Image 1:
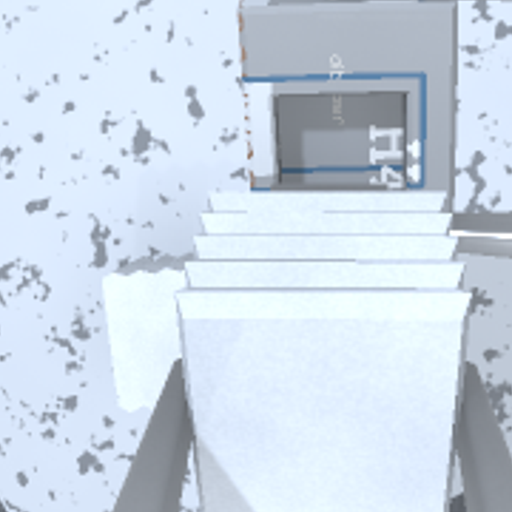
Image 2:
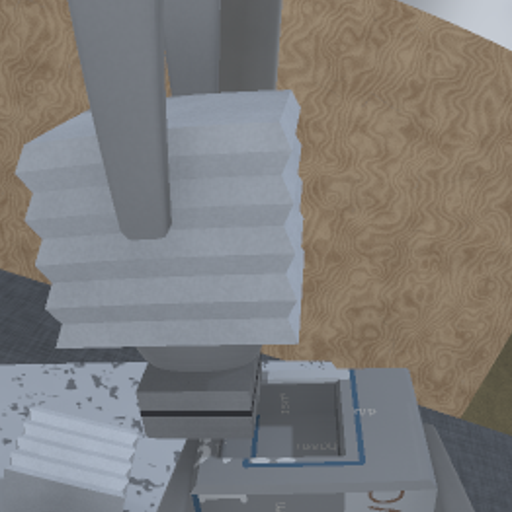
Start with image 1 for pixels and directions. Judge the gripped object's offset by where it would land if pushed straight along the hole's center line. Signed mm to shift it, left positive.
-3 mm
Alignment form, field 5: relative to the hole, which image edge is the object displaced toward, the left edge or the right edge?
Left edge
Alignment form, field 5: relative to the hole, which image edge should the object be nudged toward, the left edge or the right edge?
Right edge
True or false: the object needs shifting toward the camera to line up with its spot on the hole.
True
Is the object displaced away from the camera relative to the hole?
Yes
